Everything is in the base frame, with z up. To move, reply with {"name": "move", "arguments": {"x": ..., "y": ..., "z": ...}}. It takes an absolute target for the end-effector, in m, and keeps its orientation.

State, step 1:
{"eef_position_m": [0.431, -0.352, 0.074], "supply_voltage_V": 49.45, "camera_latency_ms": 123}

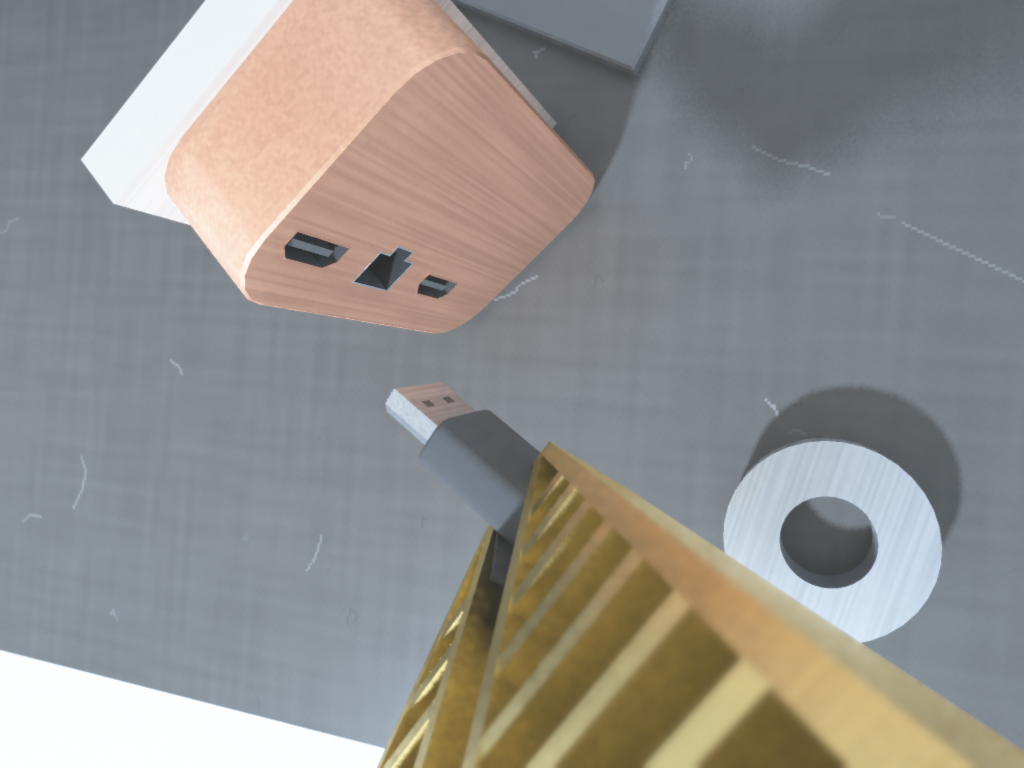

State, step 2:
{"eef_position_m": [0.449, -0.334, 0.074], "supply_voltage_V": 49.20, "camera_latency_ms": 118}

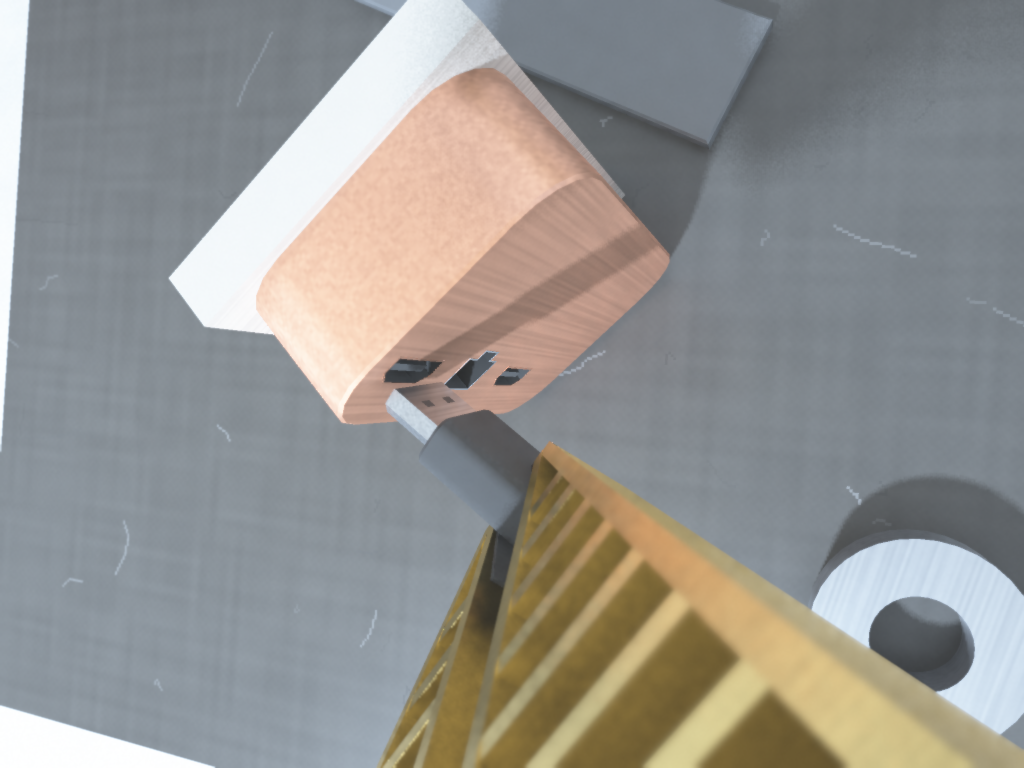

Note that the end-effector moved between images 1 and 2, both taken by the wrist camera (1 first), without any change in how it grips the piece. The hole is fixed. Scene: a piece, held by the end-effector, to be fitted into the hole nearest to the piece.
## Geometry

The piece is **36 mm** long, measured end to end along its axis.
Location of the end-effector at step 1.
[0.431, -0.352, 0.074]

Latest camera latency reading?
118 ms
